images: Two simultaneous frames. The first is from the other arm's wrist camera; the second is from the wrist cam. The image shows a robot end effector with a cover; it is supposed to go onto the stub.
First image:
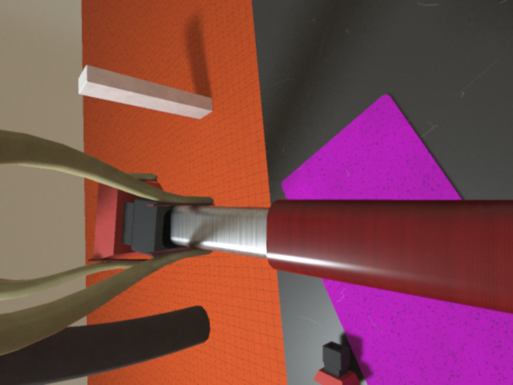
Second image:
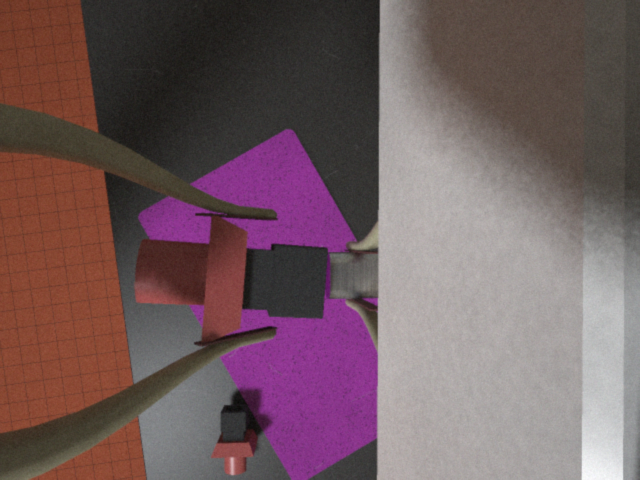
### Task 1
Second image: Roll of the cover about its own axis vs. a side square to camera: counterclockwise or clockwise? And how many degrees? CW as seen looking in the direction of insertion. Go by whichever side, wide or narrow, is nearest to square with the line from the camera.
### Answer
5° clockwise
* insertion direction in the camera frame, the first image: [0.76, -0.01, -0.65]

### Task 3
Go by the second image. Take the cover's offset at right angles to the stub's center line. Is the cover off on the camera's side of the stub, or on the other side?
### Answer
the camera's side
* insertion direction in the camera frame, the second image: [0.99, 0.01, 0.16]
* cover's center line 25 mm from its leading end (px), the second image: (258, 277)

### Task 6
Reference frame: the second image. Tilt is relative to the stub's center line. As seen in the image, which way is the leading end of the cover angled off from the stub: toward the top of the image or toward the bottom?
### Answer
bottom

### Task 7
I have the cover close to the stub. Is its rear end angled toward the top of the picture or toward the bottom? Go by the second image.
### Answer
Top
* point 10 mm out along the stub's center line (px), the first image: (169, 223)

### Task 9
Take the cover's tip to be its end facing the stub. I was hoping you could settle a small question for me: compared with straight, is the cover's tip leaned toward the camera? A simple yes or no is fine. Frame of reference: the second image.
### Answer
No
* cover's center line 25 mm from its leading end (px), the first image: (145, 222)
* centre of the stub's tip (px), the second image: (327, 275)
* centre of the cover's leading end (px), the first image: (173, 228)
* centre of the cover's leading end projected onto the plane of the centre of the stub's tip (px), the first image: (177, 229)
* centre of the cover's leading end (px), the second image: (320, 280)
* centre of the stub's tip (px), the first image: (181, 224)
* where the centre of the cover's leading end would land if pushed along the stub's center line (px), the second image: (328, 280)
